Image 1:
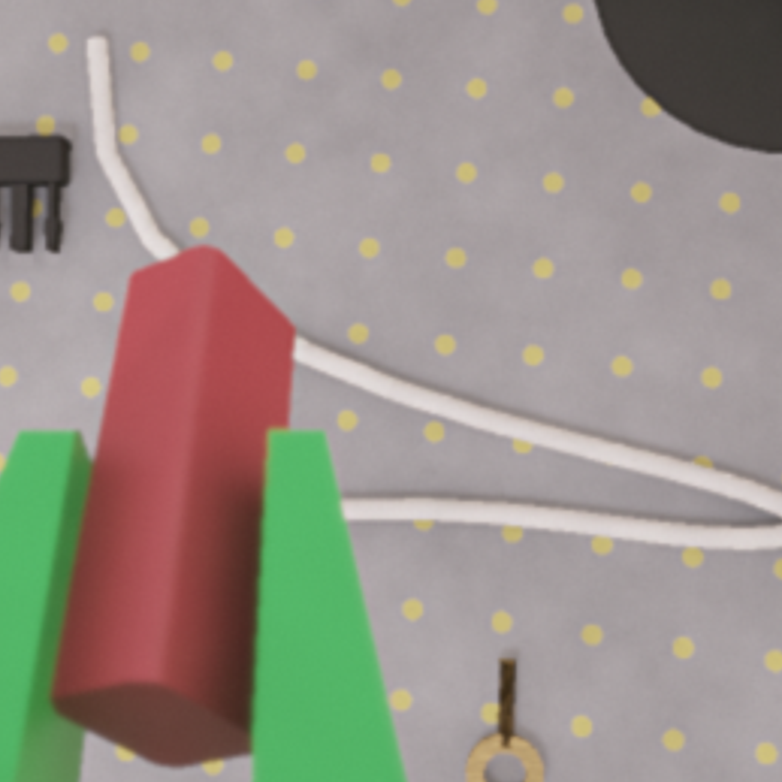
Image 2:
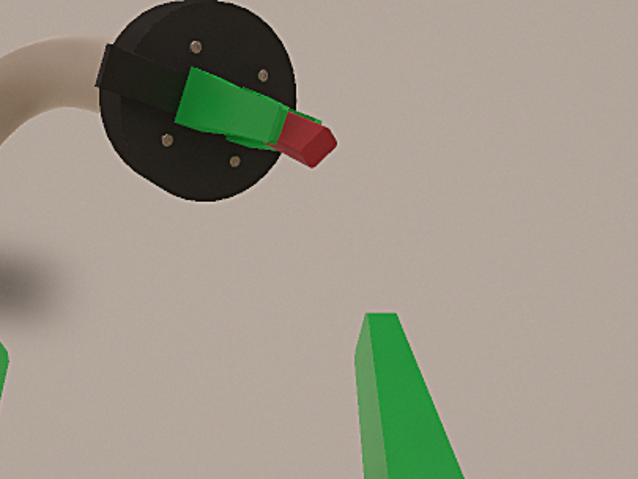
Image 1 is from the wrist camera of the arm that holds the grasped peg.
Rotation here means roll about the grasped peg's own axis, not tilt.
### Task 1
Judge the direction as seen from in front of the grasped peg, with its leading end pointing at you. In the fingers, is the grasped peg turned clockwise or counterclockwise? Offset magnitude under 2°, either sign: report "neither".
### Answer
clockwise
